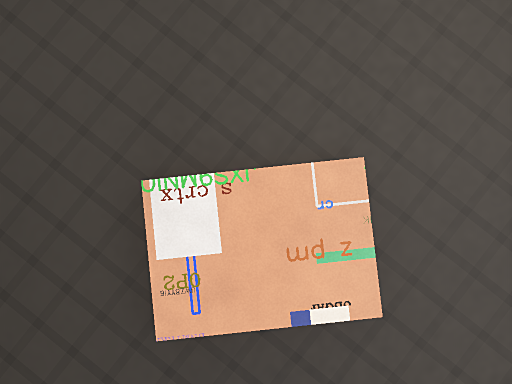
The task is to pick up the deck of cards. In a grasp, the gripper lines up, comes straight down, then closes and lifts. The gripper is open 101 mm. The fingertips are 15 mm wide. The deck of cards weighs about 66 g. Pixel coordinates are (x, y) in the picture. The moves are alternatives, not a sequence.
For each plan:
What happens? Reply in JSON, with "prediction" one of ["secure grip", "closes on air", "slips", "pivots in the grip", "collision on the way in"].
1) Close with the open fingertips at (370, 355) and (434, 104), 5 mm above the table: {"prediction": "slips"}
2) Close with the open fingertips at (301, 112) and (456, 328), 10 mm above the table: {"prediction": "slips"}
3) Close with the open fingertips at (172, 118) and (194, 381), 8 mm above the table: {"prediction": "secure grip"}
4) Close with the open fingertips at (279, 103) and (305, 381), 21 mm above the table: {"prediction": "closes on air"}
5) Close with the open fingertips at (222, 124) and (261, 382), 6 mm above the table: {"prediction": "secure grip"}
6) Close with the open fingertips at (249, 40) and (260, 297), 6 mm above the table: {"prediction": "collision on the way in"}
